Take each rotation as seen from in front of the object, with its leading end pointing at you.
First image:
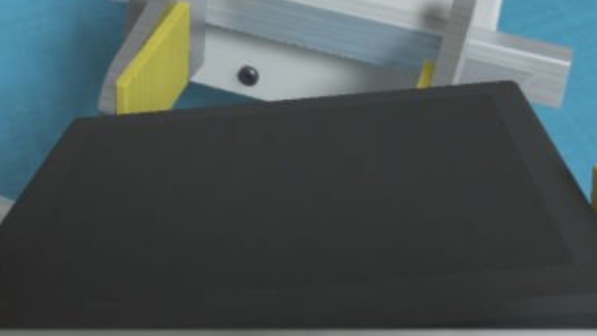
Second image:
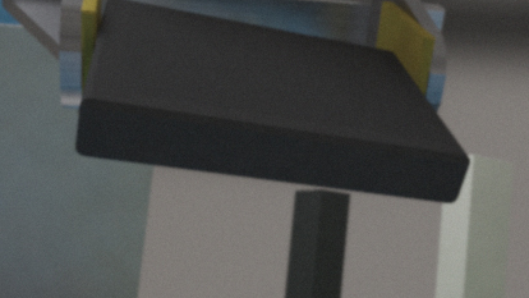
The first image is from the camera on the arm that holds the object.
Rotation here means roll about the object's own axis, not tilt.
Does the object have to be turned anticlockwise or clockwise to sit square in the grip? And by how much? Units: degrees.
6.1° anticlockwise

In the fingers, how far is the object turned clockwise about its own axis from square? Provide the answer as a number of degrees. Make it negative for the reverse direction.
6.1
